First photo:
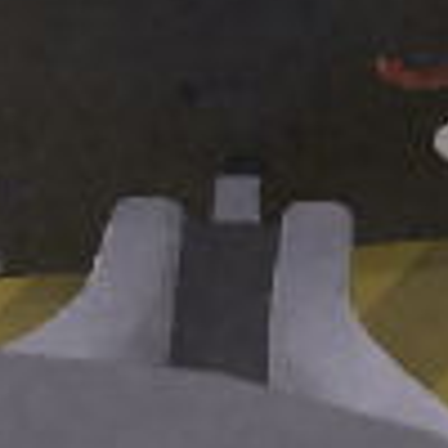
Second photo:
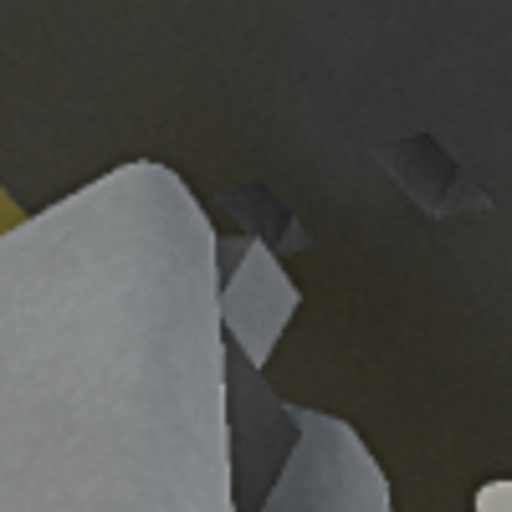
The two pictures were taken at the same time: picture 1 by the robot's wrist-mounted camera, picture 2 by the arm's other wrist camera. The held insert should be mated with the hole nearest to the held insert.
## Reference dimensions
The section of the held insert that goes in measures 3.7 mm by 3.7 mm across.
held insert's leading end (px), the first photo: [238, 187]
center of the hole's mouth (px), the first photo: [243, 163]
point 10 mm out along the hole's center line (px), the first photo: [239, 266]
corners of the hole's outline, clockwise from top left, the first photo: [214, 155], [261, 150], [272, 172], [226, 176]
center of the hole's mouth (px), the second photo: [265, 219]
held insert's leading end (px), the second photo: [251, 266]
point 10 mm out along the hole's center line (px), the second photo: [158, 390]
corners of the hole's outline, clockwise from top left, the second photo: [212, 194], [260, 180], [319, 245], [269, 257]
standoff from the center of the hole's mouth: 3.1 mm
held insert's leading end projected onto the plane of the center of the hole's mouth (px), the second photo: [282, 215]
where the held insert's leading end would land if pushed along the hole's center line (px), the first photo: [240, 156]
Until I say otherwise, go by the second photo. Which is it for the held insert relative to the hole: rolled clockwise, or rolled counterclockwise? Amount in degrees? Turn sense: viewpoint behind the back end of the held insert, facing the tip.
Hard to tell from this view: probably between 27° clockwise and 3° counterclockwise. A closer look or another angle would help.
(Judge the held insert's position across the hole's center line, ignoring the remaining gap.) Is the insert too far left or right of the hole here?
right
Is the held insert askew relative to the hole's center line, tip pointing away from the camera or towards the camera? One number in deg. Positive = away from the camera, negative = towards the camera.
4
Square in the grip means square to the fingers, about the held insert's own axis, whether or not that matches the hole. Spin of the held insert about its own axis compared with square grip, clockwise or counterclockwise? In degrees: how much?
Unclear from this view: somewhere between 8° clockwise and 22° counterclockwise. I'd look again from closer, or from another side.
